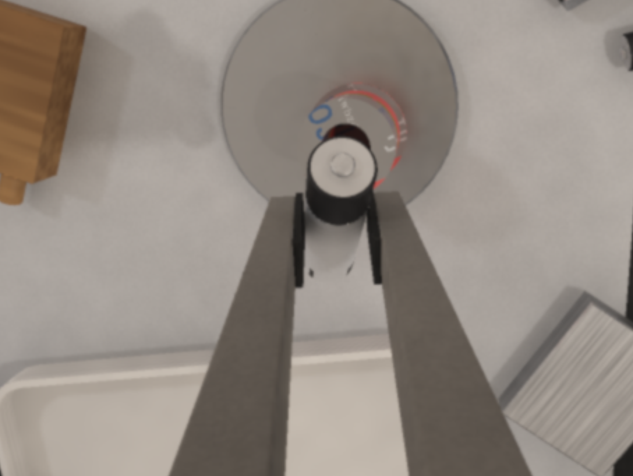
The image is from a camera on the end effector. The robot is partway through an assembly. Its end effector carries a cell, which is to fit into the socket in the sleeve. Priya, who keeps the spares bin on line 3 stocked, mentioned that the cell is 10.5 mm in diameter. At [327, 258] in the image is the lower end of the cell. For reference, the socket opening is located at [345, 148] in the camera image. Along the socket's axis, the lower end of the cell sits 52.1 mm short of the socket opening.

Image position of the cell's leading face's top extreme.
[327, 234]
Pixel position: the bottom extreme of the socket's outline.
[345, 173]
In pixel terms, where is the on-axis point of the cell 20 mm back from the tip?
[333, 223]
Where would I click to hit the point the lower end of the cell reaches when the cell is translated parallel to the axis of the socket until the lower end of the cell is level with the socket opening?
[352, 205]
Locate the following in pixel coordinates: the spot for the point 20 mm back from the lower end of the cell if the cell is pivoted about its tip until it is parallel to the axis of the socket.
[313, 288]
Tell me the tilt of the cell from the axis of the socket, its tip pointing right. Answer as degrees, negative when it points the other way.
-9
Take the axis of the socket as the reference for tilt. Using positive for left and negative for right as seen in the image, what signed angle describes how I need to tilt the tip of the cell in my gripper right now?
-9°
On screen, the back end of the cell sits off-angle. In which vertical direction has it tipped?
Up
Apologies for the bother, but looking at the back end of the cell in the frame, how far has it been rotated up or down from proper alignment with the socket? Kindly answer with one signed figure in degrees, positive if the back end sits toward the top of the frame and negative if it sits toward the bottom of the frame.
+34°
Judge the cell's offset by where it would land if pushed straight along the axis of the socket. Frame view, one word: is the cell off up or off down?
down
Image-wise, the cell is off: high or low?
Low
